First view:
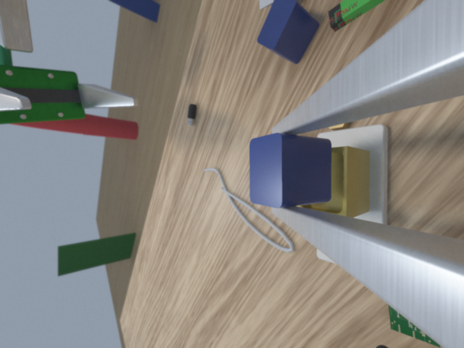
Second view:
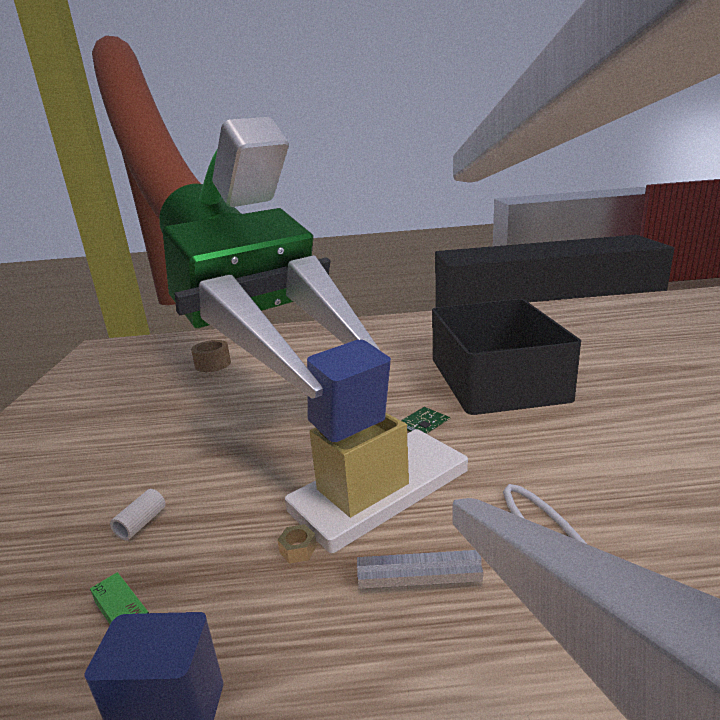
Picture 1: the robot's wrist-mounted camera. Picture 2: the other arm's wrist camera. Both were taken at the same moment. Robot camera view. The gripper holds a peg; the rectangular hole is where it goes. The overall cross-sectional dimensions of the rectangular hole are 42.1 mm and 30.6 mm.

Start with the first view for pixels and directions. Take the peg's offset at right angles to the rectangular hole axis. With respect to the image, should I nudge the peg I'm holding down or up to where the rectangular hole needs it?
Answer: down

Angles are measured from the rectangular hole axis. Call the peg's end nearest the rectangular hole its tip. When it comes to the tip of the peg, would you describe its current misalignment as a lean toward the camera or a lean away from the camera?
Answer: Toward

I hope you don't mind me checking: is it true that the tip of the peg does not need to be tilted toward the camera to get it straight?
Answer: Yes
